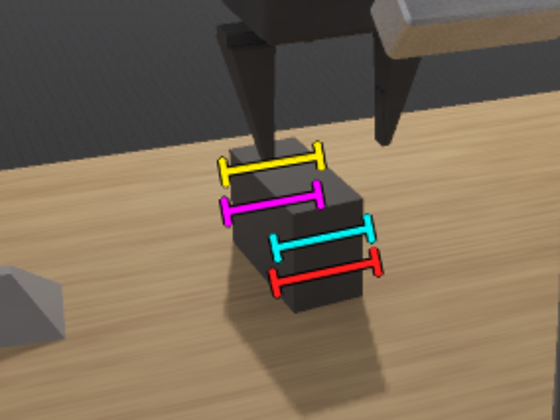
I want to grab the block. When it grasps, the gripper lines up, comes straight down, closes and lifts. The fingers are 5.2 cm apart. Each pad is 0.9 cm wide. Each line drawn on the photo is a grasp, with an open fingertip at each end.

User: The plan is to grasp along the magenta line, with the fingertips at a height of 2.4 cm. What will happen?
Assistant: It's held firmly, and lifts cleanly.
